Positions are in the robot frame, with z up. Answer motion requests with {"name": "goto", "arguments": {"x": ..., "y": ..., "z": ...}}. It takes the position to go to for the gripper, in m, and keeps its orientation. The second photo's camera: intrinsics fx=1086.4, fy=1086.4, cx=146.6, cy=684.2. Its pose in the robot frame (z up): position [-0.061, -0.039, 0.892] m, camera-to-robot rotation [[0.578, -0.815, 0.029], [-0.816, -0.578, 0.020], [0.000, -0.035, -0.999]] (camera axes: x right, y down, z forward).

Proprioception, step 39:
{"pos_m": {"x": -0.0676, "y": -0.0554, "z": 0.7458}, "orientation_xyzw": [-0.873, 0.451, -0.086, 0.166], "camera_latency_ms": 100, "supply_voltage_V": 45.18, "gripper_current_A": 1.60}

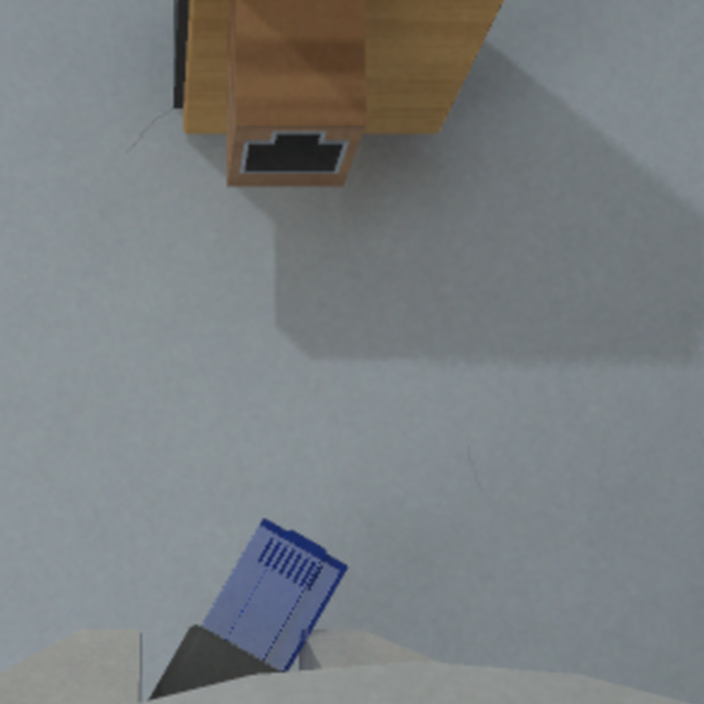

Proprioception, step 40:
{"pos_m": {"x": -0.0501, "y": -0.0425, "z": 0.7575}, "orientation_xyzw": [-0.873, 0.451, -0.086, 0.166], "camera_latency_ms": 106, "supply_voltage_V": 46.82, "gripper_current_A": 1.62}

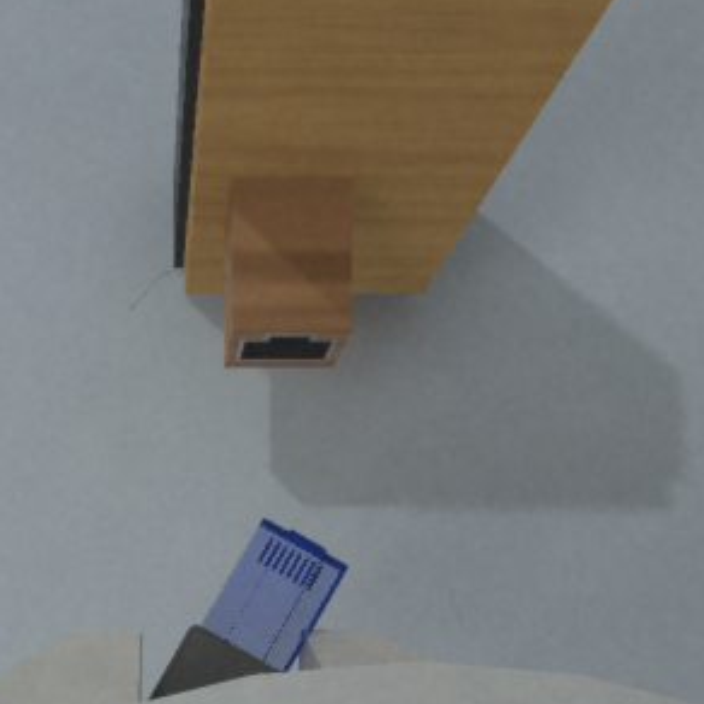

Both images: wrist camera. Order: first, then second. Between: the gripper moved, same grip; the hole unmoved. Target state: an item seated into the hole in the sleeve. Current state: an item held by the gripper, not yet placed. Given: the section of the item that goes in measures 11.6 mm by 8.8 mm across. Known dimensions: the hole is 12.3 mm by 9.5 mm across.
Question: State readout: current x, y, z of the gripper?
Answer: {"x": -0.0501, "y": -0.0425, "z": 0.7575}
